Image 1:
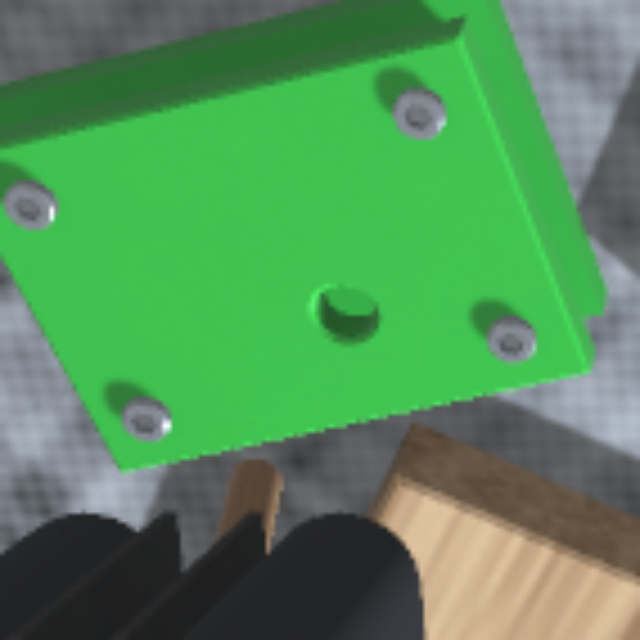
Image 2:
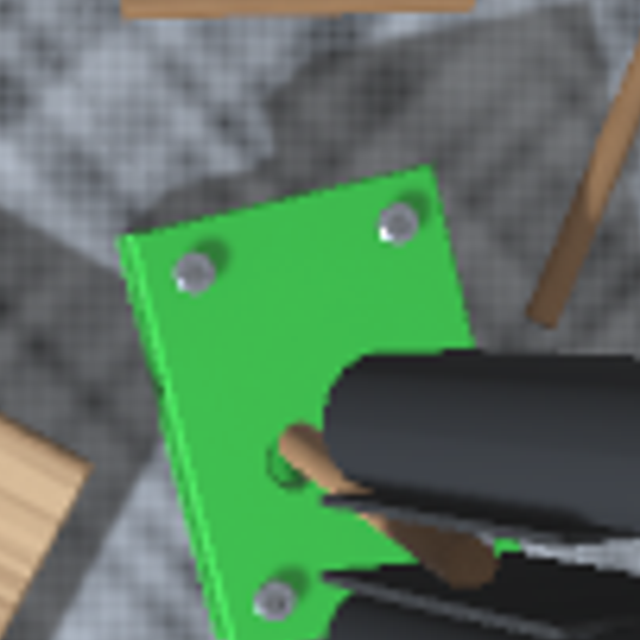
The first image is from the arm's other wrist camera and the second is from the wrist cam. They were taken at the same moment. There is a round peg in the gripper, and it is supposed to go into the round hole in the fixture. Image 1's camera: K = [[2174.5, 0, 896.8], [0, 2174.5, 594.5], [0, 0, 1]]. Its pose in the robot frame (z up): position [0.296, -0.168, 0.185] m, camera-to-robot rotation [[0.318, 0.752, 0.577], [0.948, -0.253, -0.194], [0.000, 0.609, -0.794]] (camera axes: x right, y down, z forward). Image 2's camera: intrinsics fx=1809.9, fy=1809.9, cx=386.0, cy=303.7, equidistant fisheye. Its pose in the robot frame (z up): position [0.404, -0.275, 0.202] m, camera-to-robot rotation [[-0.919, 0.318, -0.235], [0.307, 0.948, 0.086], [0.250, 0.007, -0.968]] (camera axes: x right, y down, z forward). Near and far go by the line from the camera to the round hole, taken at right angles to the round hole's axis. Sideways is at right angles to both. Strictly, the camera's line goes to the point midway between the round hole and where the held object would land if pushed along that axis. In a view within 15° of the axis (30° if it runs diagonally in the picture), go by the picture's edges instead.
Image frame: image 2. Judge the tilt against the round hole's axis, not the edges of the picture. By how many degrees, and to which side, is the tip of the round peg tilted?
7° to the left

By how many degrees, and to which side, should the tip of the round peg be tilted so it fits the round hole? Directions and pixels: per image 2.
7° to the right

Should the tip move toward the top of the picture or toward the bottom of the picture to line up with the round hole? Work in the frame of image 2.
down

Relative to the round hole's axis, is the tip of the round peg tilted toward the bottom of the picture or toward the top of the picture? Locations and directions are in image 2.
up

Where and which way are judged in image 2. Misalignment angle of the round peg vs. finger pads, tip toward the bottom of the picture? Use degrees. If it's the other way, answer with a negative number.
-9
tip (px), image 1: (256, 480)
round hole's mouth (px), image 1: (344, 314)
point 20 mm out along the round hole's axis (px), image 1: (295, 437)
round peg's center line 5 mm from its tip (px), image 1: (249, 509)
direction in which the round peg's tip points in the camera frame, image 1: [-0.15, -0.51, 0.85]
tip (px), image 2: (299, 442)
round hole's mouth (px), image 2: (295, 460)
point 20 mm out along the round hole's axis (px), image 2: (337, 480)
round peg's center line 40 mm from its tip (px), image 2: (469, 564)
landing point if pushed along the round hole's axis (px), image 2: (259, 426)
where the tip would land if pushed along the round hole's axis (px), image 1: (310, 350)
